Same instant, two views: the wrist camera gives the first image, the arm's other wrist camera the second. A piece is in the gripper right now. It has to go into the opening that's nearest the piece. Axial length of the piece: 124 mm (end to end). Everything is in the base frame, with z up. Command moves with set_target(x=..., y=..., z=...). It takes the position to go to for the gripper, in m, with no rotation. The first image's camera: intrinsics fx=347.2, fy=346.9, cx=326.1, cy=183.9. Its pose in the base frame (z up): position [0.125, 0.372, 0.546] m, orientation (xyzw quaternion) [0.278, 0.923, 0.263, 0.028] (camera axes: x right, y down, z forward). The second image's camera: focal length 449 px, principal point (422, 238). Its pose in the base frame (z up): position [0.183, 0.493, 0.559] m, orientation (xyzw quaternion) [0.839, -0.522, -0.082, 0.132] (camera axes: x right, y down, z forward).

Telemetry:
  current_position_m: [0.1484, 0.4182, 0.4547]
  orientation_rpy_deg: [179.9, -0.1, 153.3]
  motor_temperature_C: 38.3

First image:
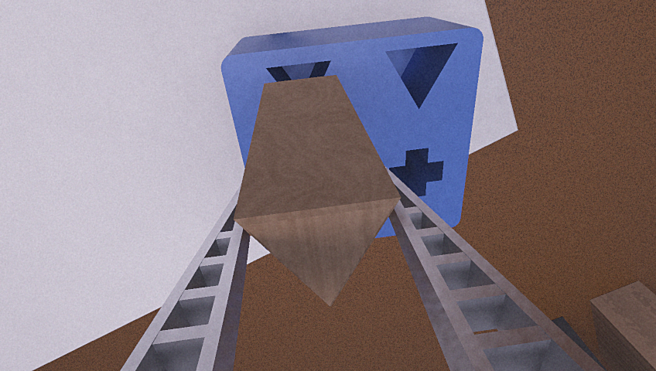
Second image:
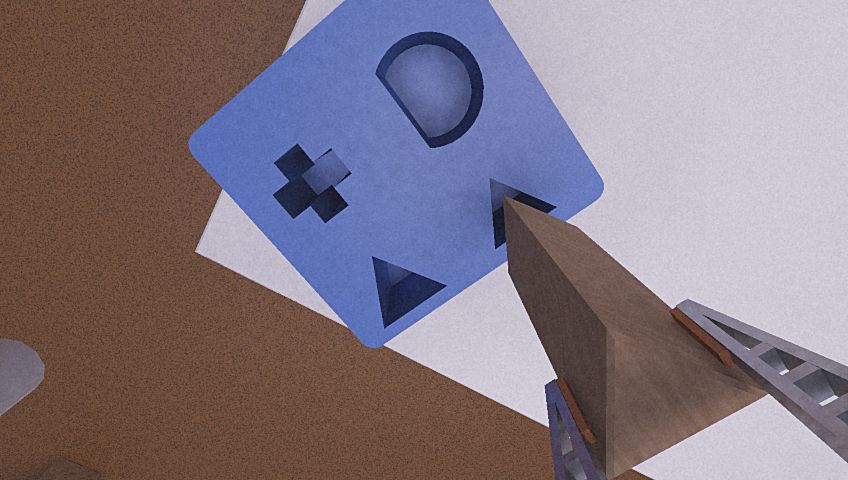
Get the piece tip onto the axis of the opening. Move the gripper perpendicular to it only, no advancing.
set_target(x=0.1485, y=0.4184, z=0.4547)
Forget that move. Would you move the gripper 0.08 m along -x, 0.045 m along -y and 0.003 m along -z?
set_target(x=0.0684, y=0.3732, z=0.4517)
